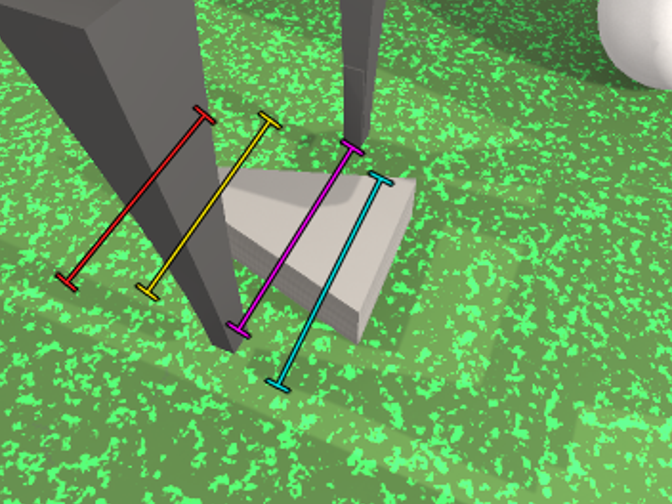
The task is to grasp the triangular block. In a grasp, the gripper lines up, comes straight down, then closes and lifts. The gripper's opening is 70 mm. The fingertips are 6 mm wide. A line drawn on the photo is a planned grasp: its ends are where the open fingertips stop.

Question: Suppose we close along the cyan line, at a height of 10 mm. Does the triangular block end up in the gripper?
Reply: Yes
